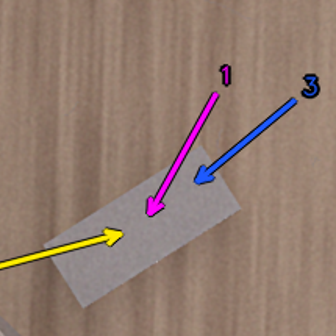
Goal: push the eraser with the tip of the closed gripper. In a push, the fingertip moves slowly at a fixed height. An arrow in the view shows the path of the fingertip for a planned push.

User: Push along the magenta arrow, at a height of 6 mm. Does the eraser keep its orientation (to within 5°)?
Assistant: No
